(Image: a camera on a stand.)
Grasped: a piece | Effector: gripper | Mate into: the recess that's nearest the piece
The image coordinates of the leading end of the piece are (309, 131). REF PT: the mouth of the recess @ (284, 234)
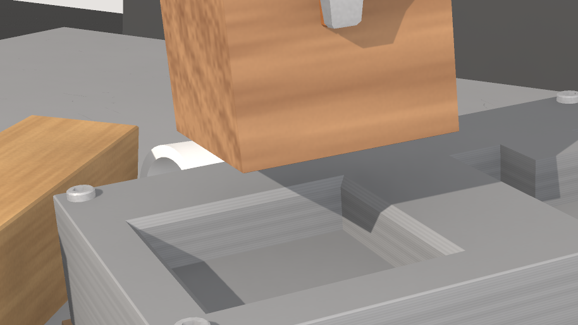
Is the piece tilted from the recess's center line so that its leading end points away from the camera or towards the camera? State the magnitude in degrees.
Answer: 4 degrees towards

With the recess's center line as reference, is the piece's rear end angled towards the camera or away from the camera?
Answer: away

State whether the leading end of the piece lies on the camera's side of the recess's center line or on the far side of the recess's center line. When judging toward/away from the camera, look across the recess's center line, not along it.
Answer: far side

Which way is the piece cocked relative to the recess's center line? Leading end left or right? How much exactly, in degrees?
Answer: 2 degrees right

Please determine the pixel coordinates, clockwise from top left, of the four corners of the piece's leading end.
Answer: (176, 130), (362, 97), (459, 131), (243, 173)

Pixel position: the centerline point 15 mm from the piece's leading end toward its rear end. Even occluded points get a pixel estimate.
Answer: (302, 60)

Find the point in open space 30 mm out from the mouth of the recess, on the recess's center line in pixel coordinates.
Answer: (274, 90)

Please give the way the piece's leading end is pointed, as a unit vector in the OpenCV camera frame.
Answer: [0.10, 0.96, 0.27]

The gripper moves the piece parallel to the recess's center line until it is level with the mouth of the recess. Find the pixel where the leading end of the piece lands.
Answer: (314, 205)
